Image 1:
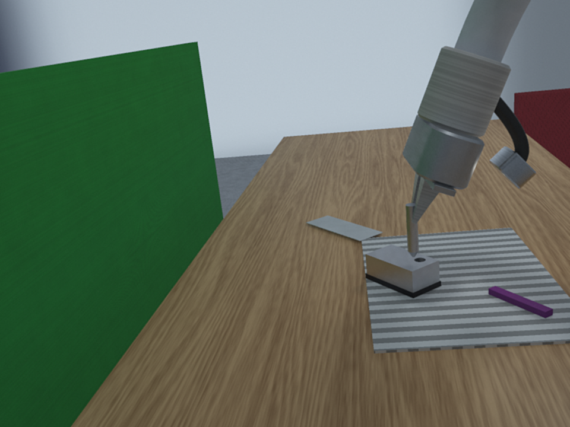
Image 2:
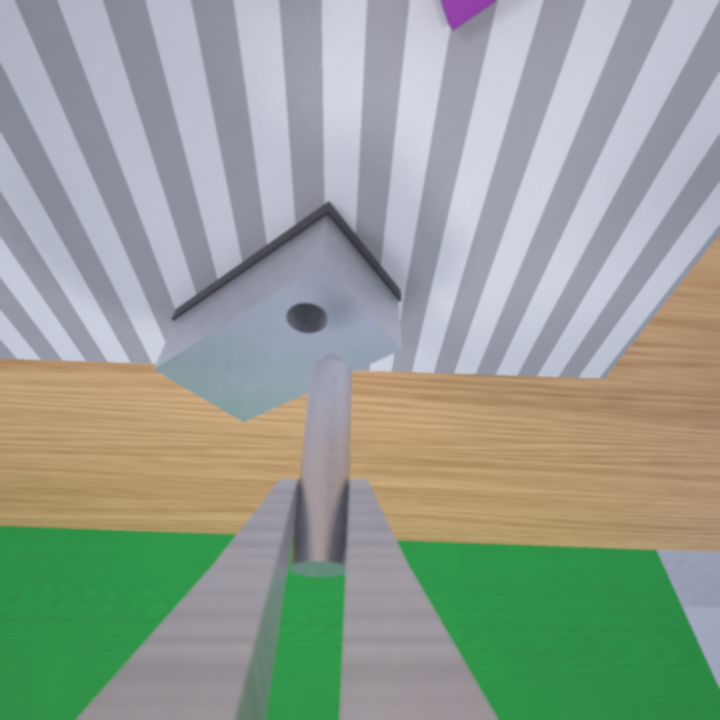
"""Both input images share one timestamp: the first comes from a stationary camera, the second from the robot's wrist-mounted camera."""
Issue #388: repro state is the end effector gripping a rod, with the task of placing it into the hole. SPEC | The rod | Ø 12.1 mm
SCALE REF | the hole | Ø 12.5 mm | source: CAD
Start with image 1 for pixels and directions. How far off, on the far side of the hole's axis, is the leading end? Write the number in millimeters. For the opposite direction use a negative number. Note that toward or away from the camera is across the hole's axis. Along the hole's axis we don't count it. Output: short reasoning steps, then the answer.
Image 1: leading end at x=413, y=256, hole at x=419, y=259
Image 2: leading end at x=332, y=354, hole at x=307, y=318
Let g be the gap along the axis, d the offset away from image 1's camera, and s the offset to the right in image 1
s ≈ -6.7 mm
In image 1 it looks 3.6 mm out along the axis: 0.92 g + 0.38 d = 3.6
In image 2 it looks 8.8 mm across the axis (right is positive): -1.0 d - 0.03 s = 8.8
Solving: g = 7.5 mm, d = -8.6 mm
=> -8.6
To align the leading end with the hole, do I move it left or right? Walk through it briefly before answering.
Leading end at x=413, y=256, hole at x=419, y=259
Gap along the axis ≈ 7.5 mm
Pushed straight in, it lands at x=413, y=263
Its miss has a component of 6.2 px left
Scale that way ≈ 0.93 px/mm
Offset = 6.2 / 0.93 = 6.7 mm
=> right
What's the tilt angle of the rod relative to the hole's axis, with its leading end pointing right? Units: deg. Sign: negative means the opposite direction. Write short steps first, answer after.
Leading end at x=413, y=256
50 mm back along its center line: x=411, y=213
If it were straight, that would be at x=411, y=213
The difference has a component of 0.0 px left
At about 0.96 px/mm, that's 0.0 / 0.96 = 0.0 mm
Its rear end leans asin(0.0 / 50) = 0° that way
=> 0
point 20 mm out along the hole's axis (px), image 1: x=419, y=243
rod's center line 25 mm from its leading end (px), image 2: x=328, y=425
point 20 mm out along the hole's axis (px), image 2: x=300, y=369
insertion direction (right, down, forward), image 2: [0.00, -0.75, 0.66]
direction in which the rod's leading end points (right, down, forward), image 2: [0.00, -0.75, 0.66]
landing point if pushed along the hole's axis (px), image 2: x=333, y=337
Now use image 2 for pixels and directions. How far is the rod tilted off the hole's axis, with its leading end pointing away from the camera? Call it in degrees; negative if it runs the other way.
0
